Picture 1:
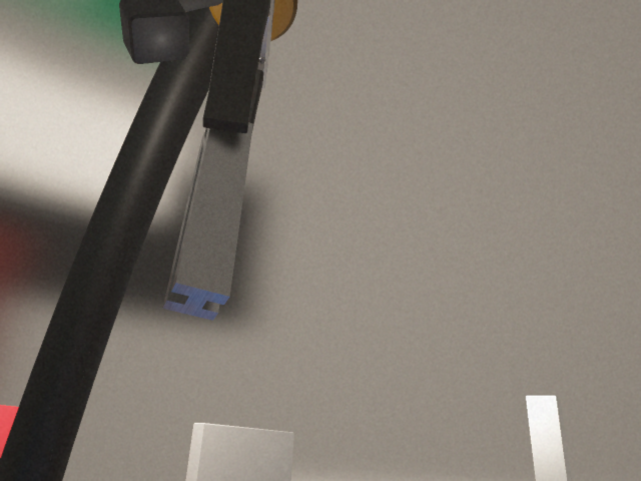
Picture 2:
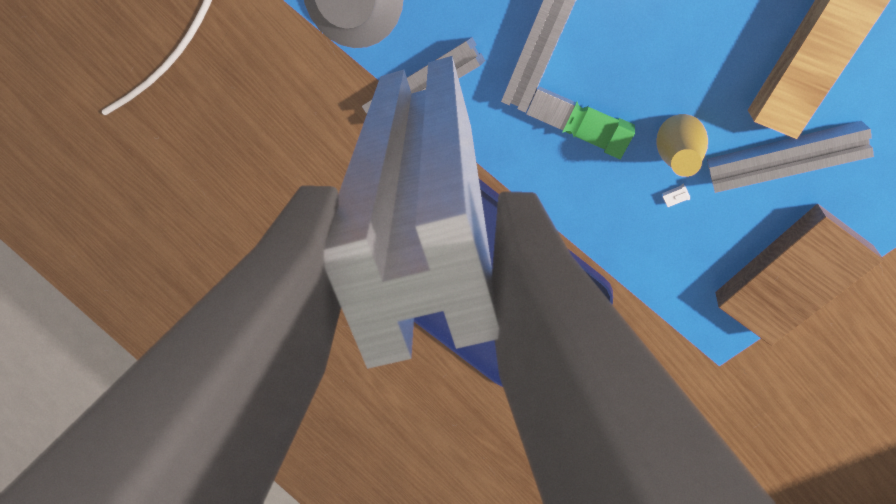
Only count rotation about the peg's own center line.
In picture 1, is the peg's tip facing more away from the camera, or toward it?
Toward

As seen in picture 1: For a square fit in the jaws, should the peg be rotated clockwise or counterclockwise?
Counterclockwise

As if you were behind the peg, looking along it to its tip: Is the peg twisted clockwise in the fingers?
No
